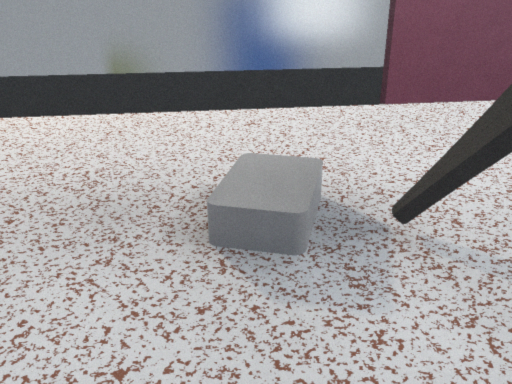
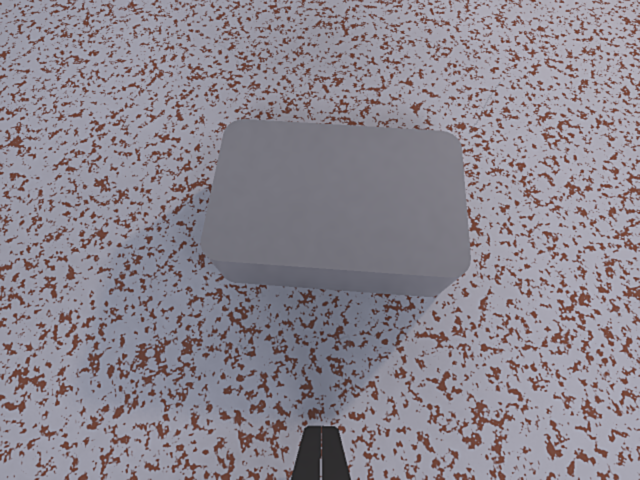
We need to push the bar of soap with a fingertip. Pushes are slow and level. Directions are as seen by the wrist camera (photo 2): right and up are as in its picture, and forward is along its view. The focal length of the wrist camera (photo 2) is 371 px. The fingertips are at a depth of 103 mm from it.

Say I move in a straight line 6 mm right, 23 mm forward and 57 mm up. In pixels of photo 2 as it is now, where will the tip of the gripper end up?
[337, 231]

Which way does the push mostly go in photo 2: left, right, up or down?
up

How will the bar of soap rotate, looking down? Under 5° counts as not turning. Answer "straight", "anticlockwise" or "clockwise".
straight

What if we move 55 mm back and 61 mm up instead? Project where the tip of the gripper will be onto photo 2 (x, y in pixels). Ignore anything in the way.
[322, 185]
